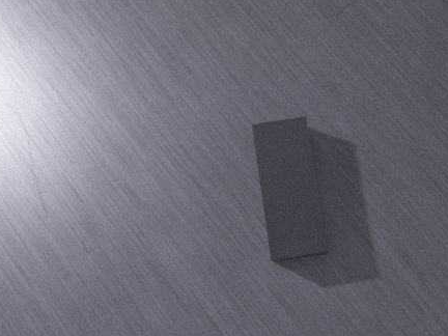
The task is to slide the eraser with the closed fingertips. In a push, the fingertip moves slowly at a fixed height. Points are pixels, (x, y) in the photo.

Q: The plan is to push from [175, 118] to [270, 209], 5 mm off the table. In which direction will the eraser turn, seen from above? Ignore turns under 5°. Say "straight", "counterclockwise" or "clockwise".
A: counterclockwise
